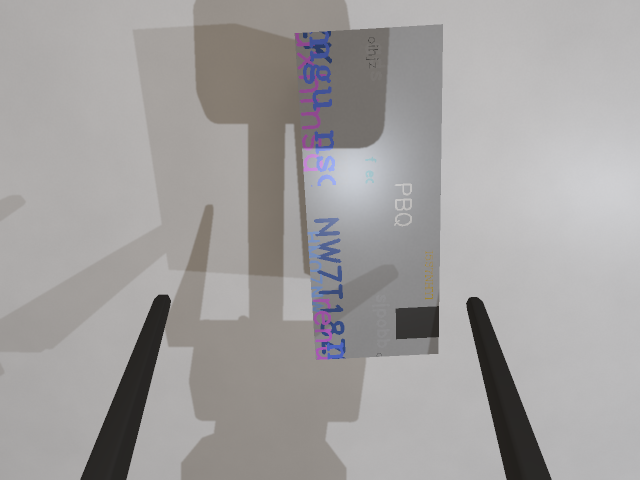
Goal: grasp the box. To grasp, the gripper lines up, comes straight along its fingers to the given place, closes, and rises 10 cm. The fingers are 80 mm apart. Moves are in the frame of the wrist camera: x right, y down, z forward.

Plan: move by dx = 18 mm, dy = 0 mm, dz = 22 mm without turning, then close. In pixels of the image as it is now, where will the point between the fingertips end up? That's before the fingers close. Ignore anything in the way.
[373, 288]

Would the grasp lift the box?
Yes.

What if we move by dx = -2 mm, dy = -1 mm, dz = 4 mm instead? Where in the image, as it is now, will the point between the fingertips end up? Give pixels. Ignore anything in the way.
[312, 295]

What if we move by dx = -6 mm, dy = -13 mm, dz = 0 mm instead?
[297, 250]
